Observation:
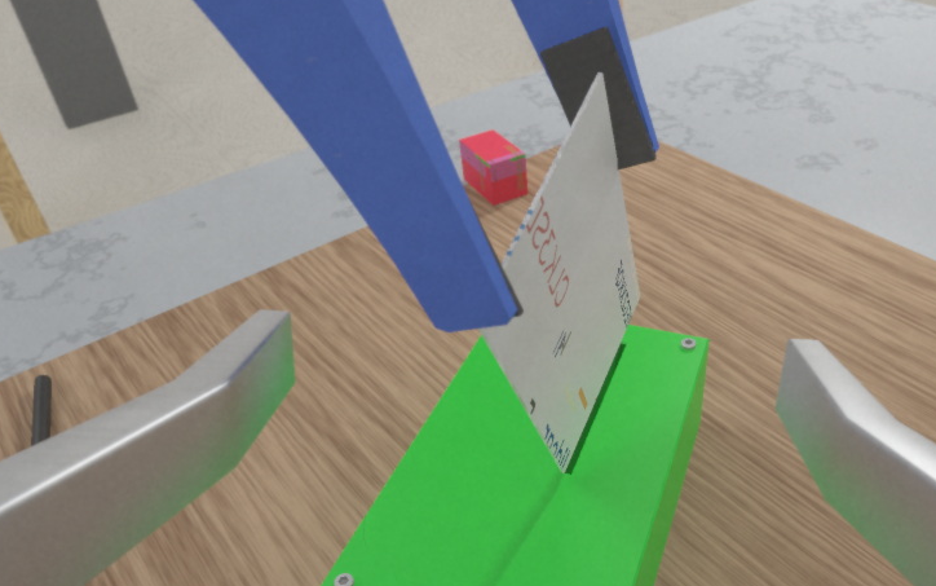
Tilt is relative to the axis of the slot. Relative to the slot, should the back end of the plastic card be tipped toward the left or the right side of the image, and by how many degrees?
Toward the right side, 7 degrees
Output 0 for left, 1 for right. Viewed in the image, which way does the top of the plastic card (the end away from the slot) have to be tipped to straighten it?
1
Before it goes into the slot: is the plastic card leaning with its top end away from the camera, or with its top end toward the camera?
toward
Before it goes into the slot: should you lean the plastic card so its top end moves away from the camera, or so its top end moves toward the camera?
away
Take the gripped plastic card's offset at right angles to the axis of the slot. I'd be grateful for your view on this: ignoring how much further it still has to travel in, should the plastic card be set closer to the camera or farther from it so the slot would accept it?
farther
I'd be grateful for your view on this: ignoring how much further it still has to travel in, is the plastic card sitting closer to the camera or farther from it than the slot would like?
closer
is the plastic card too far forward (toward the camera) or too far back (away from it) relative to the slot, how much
too far forward, 6 mm
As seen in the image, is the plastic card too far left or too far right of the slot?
Too far right
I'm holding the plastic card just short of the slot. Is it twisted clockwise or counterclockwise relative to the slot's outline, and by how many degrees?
Clockwise, 7 degrees.
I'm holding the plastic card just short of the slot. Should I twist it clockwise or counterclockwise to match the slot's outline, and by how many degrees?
Counterclockwise, 7 degrees.
